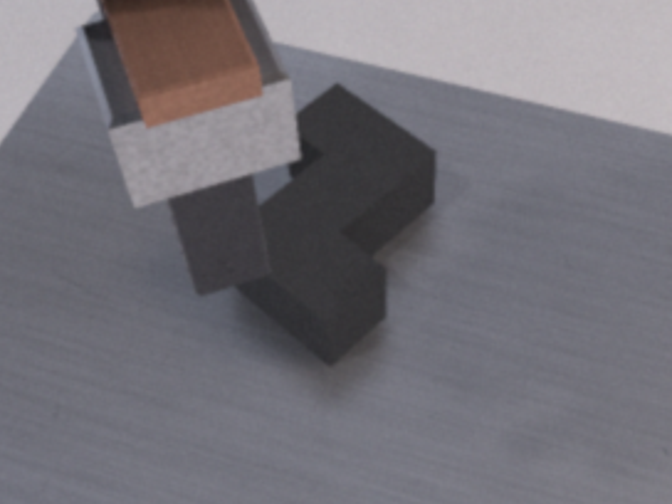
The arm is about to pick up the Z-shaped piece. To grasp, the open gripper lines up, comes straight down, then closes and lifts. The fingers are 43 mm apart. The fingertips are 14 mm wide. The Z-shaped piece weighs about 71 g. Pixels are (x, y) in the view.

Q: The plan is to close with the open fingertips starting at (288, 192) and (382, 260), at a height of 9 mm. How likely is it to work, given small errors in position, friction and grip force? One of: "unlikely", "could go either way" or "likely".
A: likely
